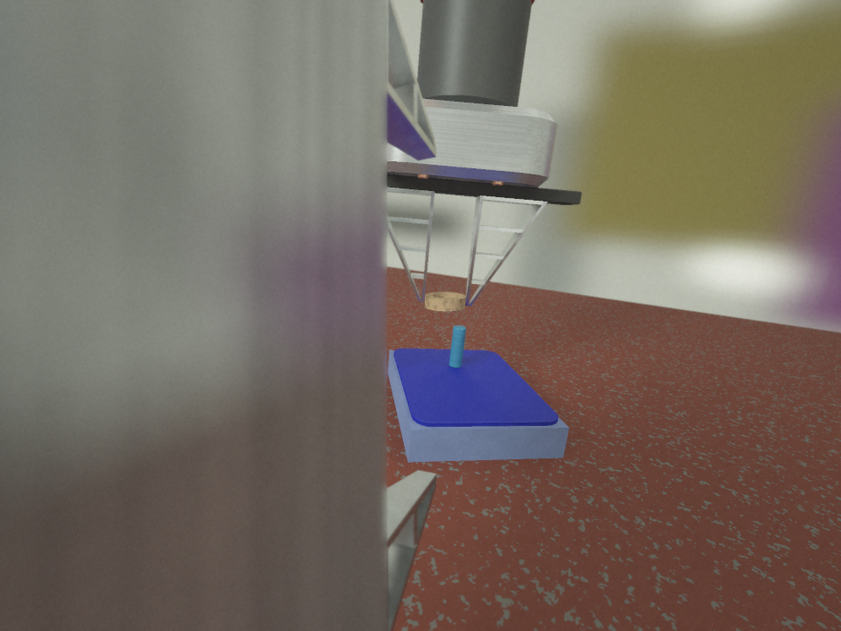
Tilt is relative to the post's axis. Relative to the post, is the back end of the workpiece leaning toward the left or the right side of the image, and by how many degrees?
Toward the left side, 4.1 degrees
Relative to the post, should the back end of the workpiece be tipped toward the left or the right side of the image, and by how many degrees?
Toward the right side, 4.1 degrees
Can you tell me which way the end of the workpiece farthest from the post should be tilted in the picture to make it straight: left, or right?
Right
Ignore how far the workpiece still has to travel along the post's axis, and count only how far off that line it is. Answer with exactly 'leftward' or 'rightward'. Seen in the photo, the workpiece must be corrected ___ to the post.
rightward
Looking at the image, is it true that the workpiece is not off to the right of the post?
Yes
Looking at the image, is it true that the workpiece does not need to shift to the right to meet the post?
No
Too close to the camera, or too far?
Too far.
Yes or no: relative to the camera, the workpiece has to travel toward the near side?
Yes
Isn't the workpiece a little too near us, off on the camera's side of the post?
No
